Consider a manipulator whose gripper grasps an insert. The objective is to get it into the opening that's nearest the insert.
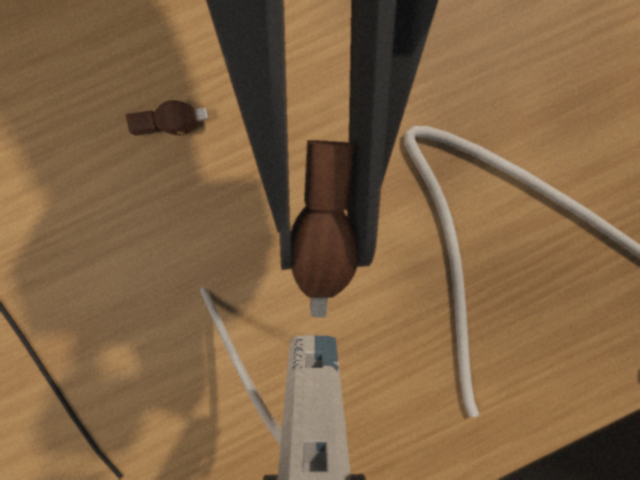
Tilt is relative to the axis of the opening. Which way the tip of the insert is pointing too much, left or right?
It points too much to the left.
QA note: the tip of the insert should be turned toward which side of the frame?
Right
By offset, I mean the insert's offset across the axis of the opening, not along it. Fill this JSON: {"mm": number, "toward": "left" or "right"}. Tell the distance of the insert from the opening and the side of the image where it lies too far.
{"mm": 1.0, "toward": "right"}
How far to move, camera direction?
1.0 mm toward the camera.
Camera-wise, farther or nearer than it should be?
Farther
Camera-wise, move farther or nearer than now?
Nearer
